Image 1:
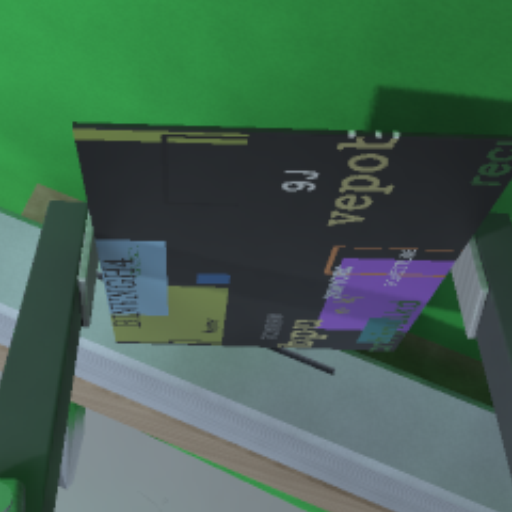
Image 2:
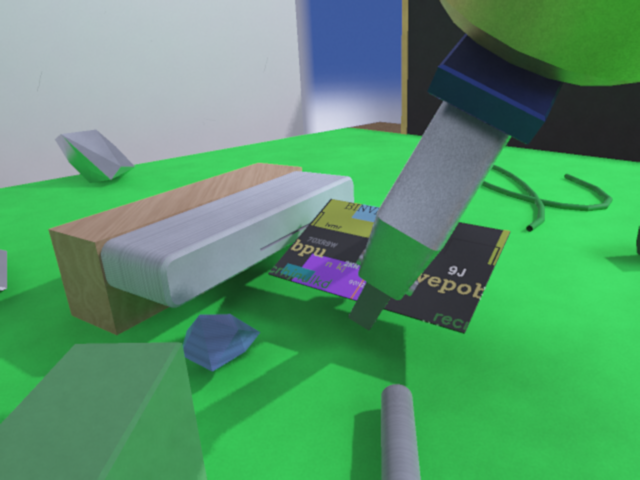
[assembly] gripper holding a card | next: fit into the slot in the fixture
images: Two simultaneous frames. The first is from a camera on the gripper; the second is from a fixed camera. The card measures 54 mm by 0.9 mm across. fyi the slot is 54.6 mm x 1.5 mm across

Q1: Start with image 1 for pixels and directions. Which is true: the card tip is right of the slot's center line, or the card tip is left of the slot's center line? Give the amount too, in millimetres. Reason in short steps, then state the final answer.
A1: Tip at (254, 345), slot at (211, 321)
Gap along the axis ≈ 11.3 mm
Pushed straight in, it lands at (252, 359)
Its miss has a component of 45.0 px right
Scale that way ≈ 4.86 px/mm
Offset = 45.0 / 4.86 = 9.3 mm
Answer: Right, 9.3 mm
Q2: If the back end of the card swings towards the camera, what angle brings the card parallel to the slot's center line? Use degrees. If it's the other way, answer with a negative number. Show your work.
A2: If it were straight, the card would be seen about 15° from end-on
It's seen about 17° from end-on
Its back end leans 17 - 15 = 2° away from the camera, so its tip points towards the camera
Answer: 2
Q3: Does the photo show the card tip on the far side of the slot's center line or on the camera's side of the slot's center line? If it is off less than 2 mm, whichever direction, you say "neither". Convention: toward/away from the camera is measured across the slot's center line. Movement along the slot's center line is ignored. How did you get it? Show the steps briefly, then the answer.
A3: Image 1: tip at (254, 345), slot at (211, 321)
Image 2: tip at (301, 234), slot at (296, 231)
Let g be the gap along the axis, d the offset away from image 1's camera, and s the offset to the right in image 1
s ≈ 9.3 mm
In image 1 it looks -4.2 mm out along the axis: 0.28 g + 0.96 d - 0.08 s = -4.2
In image 2 it looks 2.6 mm out along the axis: 0.81 g + 0.38 d - 0.44 s = 2.6
Solving: g = 11.5 mm, d = -7.0 mm
Answer: Camera's side
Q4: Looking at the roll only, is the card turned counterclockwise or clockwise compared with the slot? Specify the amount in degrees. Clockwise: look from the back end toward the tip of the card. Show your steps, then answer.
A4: Across its tip, its midline runs from (123, 341) to (386, 349)
Matched to the slot, that would run from (134, 295) to (378, 396)
So it's rolled about 22° counterclockwise
Answer: Counterclockwise, 22 degrees
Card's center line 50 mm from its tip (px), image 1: (277, 248)
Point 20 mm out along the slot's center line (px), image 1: (212, 292)
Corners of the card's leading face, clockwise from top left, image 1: (123, 339), (386, 346), (386, 351), (123, 343)
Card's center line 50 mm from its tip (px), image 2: (400, 257)
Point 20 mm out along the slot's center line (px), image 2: (330, 237)
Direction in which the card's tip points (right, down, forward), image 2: [-0.83, -0.20, 0.52]
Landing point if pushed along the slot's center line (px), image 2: (282, 230)
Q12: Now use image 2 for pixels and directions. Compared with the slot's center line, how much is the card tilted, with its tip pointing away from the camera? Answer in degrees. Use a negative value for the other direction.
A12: -1
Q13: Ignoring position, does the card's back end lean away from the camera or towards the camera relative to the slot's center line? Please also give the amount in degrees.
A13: Away, 1 degree
